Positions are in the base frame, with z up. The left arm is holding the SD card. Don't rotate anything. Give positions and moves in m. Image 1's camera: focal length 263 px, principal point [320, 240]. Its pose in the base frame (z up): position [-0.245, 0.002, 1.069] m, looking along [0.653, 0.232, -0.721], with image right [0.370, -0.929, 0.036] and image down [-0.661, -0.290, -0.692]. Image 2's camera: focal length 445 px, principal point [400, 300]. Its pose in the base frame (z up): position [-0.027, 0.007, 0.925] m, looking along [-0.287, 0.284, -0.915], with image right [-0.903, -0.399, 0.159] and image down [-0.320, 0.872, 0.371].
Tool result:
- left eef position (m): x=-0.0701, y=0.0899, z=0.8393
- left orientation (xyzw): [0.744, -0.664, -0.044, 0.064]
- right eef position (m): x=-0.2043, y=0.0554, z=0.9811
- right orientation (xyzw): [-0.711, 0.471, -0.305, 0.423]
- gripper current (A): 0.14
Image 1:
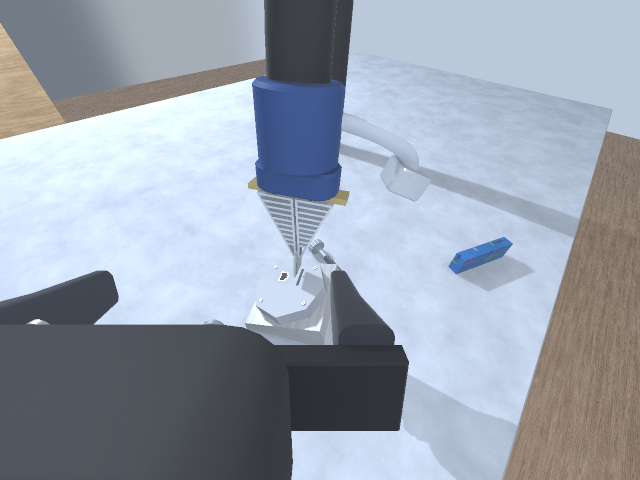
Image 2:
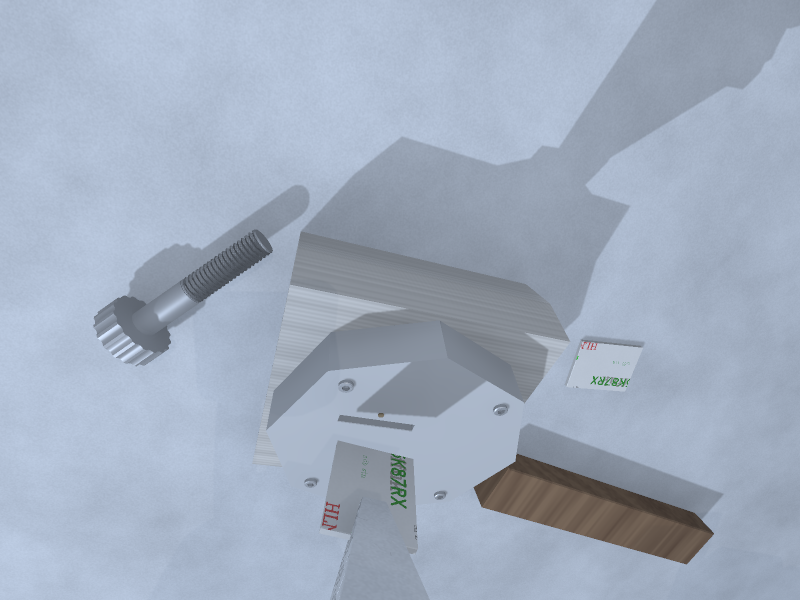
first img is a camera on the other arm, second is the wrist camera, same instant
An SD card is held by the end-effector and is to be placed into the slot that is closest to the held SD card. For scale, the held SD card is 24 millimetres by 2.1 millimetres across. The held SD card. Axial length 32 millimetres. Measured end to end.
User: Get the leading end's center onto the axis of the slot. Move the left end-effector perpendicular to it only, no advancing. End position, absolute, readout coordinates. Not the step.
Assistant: x=-0.0711, y=0.0898, z=0.8393

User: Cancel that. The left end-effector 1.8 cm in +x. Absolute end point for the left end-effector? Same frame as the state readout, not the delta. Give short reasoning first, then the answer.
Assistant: Now at x=-0.0701, y=0.0899, z=0.8393
Move by x=0.0180, y=0.0000, z=0.0000
x: -0.0701 + 0.0180 = -0.0521
y: 0.0899 + 0.0000 = 0.0899
z: 0.8393 + 0.0000 = 0.8393
=> x=-0.0521, y=0.0899, z=0.8393
